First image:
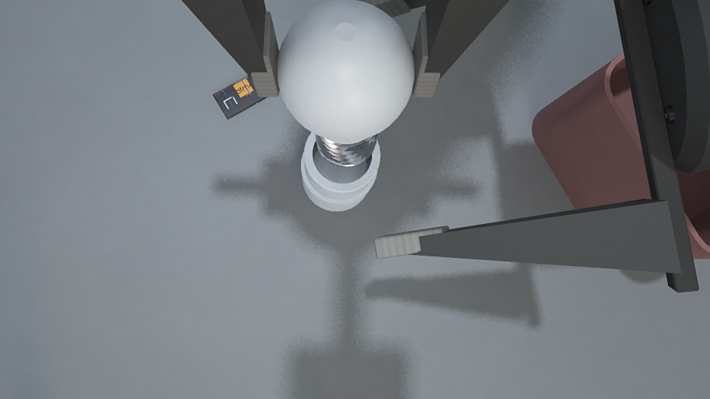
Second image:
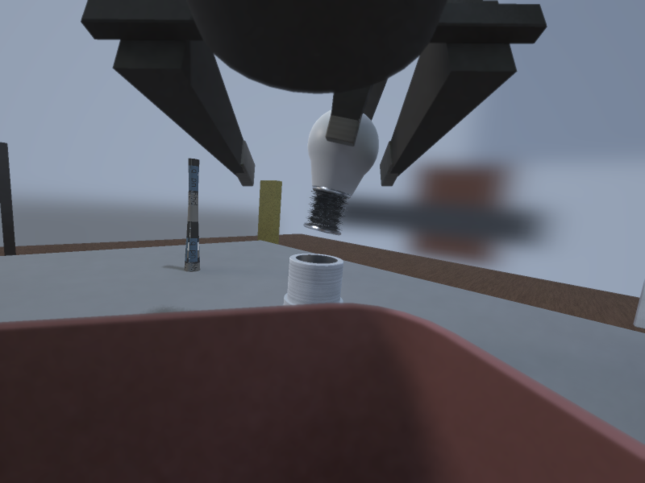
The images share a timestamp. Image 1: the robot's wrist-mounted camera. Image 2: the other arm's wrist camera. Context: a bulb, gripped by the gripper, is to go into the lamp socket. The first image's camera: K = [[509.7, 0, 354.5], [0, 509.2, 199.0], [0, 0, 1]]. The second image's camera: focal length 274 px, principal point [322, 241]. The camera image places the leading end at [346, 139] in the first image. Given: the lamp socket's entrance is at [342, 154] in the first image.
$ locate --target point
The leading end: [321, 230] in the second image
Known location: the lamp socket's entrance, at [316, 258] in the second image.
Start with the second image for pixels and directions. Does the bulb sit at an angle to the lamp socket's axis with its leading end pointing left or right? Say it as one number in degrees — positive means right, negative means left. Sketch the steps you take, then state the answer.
Leading end at [321, 230]
50 mm back along its center line: [341, 153]
If it were straight, that would be at [328, 150]
The difference has a component of 13.3 px right
At about 1.61 px/mm, that's 13.3 / 1.61 = 8.3 mm
Its back end leans asin(8.3 / 50) = 10° that way, so its leading end points left
Final answer: -10
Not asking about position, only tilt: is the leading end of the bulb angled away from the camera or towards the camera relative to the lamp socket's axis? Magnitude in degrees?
Towards, 2°
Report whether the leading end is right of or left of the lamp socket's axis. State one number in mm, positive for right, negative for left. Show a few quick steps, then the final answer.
Leading end at [321, 230], lamp socket at [316, 258]
Gap along the axis ≈ 18.8 mm
Pushed straight in, it lands at [319, 259]
Its miss has a component of 2.9 px right
Scale that way ≈ 1.53 px/mm
Offset = 2.9 / 1.53 = 1.9 mm
Final answer: 1.9
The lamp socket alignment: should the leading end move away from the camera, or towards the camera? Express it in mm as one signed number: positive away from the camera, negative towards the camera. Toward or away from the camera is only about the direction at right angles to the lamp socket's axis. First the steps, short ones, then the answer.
The second image: leading end at [321, 230], lamp socket at [316, 258]
The first image: leading end at [346, 139], lamp socket at [342, 154]
Let g be the gap along the axis, d the offset away from the second image's camera, and s the offset to the right in the second image
s ≈ 1.9 mm
In the second image it looks 18.2 mm out along the axis: 0.98 g + 0.2 d = 18.2
In the first image it looks 0.0 mm across the axis (right is positive): -0.92 d - 0.38 s = 0.0
Solving: g = 18.7 mm, d = -0.8 mm
Final answer: 0.8
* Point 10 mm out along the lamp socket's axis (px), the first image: [343, 149]
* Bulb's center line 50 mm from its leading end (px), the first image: [345, 79]
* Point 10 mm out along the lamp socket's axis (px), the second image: [317, 243]
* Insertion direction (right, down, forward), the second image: [-0.08, 0.99, 0.14]
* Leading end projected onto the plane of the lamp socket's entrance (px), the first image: [343, 150]
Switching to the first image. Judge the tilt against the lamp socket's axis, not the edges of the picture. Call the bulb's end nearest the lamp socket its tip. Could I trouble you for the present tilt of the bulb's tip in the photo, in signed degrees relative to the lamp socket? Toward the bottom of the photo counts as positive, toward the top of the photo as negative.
+9°
